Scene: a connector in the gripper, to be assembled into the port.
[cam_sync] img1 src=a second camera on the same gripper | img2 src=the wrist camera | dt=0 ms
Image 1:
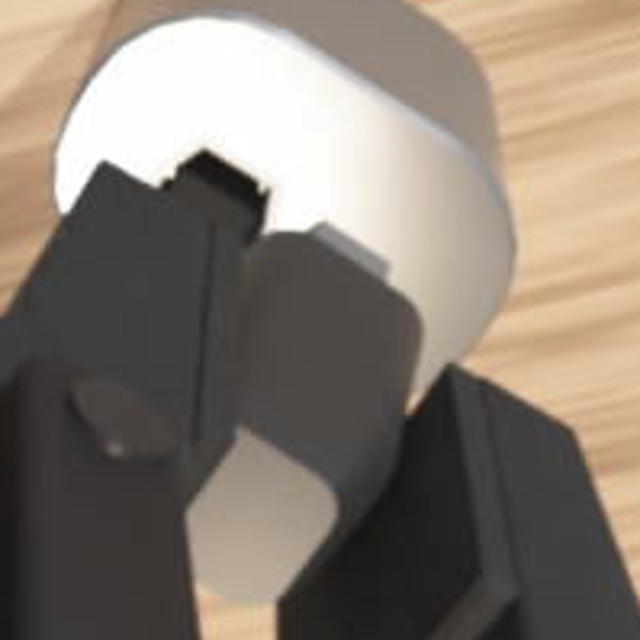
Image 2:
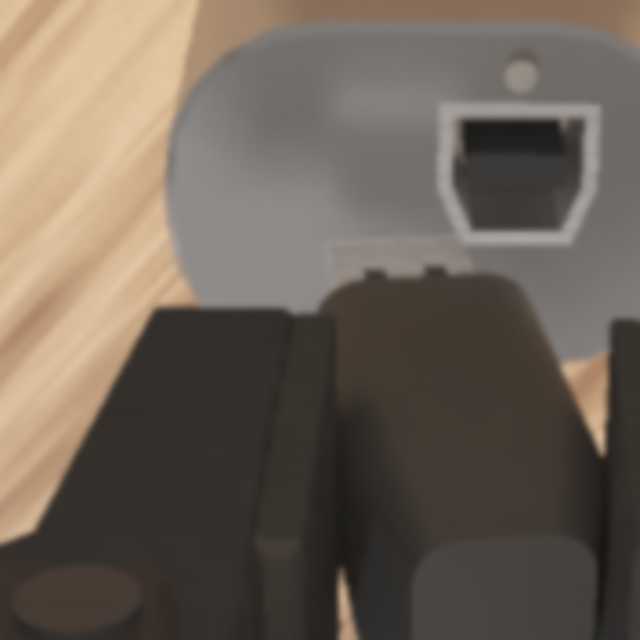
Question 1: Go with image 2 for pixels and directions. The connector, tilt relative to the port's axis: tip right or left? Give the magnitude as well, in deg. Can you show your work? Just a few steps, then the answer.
Tip at [392, 292]
30 mm back along its center line: [476, 539]
If it were straight, that would be at [399, 541]
The difference has a component of 76.1 px right
At about 20.45 px/mm, that's 76.1 / 20.45 = 3.7 mm
Its tail end leans asin(3.7 / 30) = 7° that way, so its tip points left
Answer: 7 degrees left
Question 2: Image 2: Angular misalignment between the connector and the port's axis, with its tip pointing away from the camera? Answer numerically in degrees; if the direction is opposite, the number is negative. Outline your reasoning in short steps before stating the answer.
If it were straight, the connector would be seen about 24° from end-on
It's seen about 25° from end-on
Its tail end leans 25 - 24 = 1° farther from the camera, so its tip points closer to the camera
Answer: -1
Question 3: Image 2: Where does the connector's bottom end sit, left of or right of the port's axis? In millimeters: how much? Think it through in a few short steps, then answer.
Tip at [392, 292], port at [517, 175]
Gap along the axis ≈ 10.2 mm
Pushed straight in, it lands at [390, 228]
Its miss has a component of 131.5 px left
Scale that way ≈ 15.61 px/mm
Offset = 131.5 / 15.61 = 8.4 mm
Answer: 8.4 mm left
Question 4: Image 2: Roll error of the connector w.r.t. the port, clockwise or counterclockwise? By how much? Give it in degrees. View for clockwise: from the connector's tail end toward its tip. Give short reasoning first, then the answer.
Across its tip, its midline runs from [326, 295] to [457, 289]
Matched to the port, that would run from [326, 295] to [457, 289]
So it's rolled about 0°
Answer: 0 degrees
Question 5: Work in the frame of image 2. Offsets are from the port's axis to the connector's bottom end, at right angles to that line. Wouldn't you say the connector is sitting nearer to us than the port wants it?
No
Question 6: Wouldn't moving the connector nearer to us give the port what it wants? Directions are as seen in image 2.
Yes
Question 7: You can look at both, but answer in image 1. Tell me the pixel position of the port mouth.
[211, 208]
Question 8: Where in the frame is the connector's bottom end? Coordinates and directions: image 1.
[328, 281]
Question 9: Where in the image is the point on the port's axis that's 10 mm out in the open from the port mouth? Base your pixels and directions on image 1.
[200, 260]
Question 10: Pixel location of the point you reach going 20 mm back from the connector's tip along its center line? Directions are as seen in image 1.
[286, 389]
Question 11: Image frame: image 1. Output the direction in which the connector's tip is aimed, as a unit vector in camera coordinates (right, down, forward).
[0.15, -0.42, 0.89]
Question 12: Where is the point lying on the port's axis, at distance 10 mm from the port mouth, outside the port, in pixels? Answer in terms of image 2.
[527, 235]
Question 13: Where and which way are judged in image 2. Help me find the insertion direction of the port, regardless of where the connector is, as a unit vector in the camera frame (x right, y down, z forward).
[-0.05, -0.51, 0.86]
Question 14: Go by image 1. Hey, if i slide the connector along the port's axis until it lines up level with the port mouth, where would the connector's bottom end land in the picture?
[331, 226]
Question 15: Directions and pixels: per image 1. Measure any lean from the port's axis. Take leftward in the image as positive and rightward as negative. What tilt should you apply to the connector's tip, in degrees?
6°
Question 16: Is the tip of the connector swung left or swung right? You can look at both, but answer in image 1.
It's swung right.
